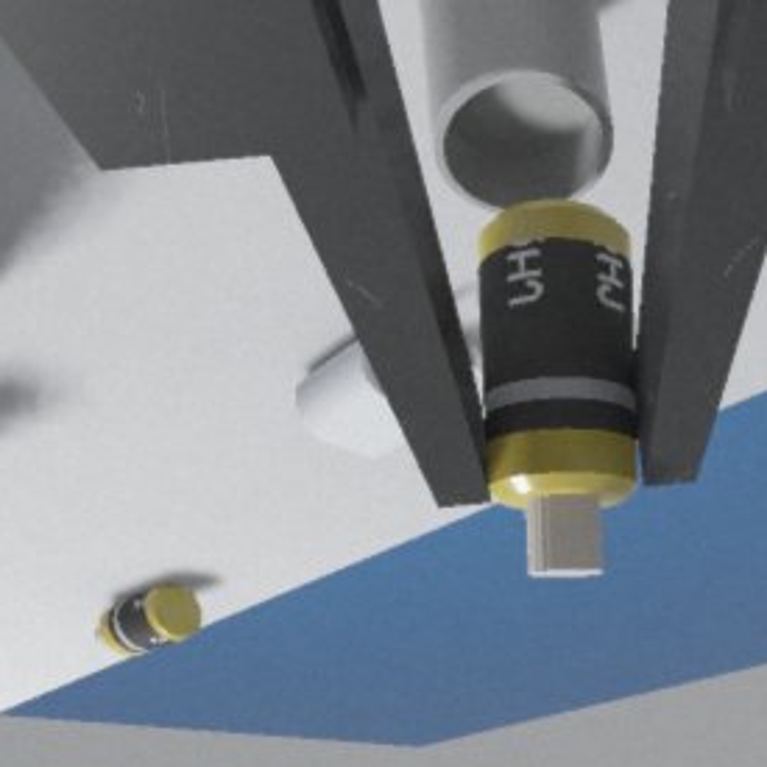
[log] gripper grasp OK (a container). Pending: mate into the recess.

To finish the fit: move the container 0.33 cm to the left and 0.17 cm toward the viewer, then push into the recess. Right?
Not yet. Swing the container's tail end 5° to the right and 14° toward the viewer, pivoting on its leading end. Then make that move, and slide it straight in.
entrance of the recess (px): [524, 150]
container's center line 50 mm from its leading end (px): [564, 546]
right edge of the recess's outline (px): [603, 141]
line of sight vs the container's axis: 66°
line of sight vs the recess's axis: 47°
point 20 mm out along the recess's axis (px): [536, 261]
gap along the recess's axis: 1.39 cm
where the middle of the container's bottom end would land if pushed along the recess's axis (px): [545, 156]
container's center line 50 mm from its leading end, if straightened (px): [587, 524]
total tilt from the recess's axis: 15°
